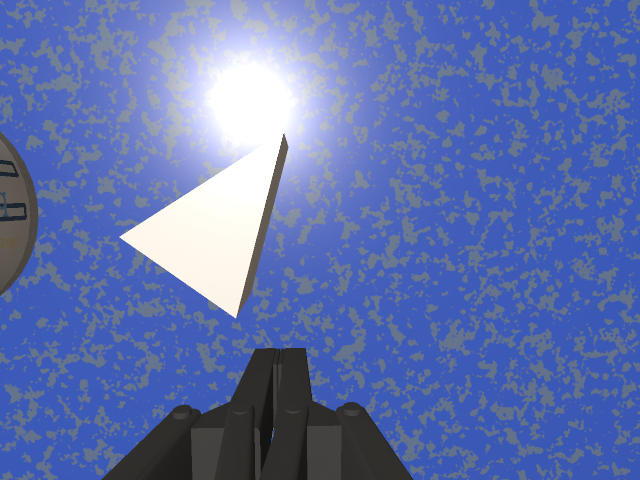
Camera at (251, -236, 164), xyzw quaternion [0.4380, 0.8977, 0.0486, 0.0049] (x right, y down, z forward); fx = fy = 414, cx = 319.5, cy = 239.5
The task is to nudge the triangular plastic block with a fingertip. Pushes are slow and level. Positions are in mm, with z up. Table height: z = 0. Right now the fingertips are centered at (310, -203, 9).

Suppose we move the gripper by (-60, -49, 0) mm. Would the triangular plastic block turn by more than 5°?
Yes

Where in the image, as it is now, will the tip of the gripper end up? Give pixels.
(274, 174)

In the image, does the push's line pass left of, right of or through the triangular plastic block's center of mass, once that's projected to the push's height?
Right of it
